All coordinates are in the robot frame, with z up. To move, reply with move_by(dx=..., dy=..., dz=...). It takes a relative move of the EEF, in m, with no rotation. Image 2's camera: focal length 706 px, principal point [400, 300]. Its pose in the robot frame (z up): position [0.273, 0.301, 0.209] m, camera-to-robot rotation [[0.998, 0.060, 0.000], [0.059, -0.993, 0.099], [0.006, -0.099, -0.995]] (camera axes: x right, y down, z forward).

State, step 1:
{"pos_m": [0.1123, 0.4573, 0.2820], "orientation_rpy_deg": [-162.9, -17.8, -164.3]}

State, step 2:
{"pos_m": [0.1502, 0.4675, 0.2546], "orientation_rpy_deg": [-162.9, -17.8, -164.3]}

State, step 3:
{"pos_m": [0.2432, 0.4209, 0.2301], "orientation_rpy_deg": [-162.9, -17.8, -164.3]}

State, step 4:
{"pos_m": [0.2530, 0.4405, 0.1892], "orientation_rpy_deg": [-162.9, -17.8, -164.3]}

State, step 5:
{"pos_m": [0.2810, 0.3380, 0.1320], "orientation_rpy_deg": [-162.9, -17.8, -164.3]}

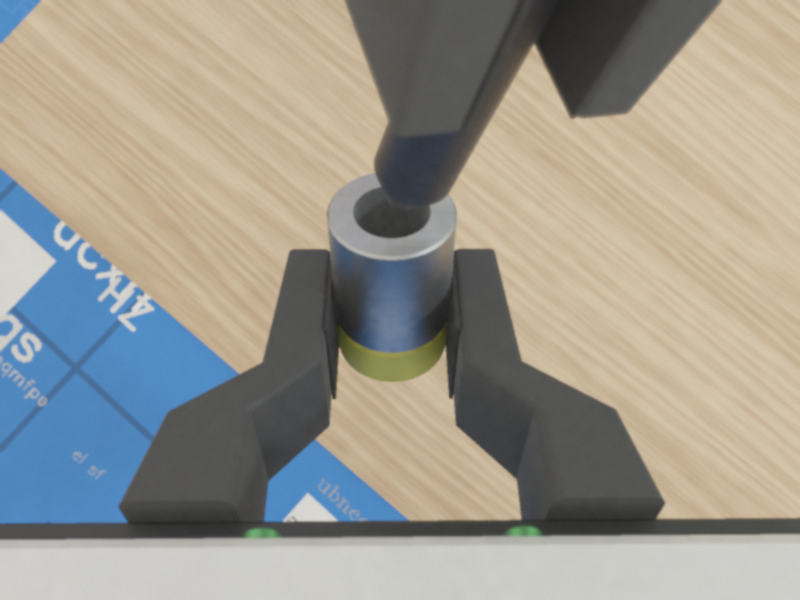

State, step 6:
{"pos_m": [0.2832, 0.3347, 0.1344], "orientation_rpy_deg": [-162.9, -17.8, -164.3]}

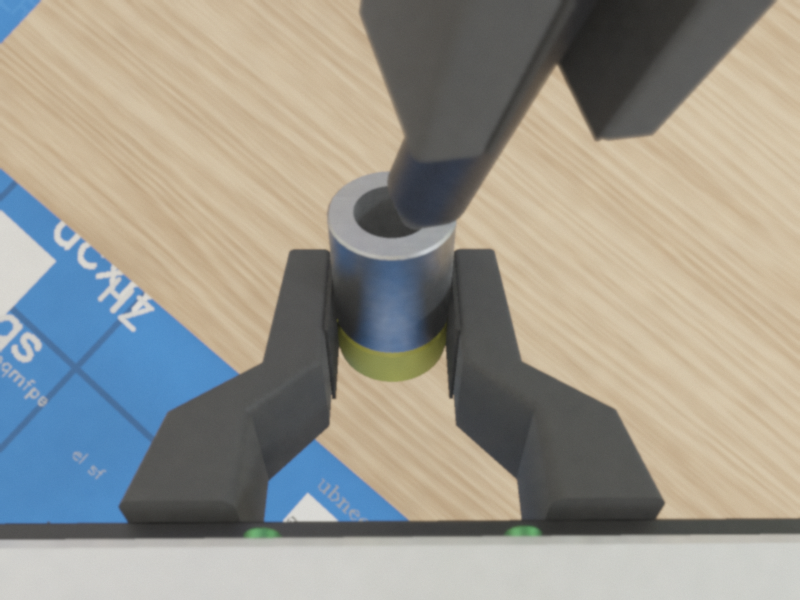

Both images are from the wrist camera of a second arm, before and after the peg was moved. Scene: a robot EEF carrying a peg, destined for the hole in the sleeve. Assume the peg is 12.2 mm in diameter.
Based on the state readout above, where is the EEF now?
[0.2832, 0.3347, 0.1344]

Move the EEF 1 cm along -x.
move_by(dx=-0.0100, dy=0.0000, dz=0.0000)
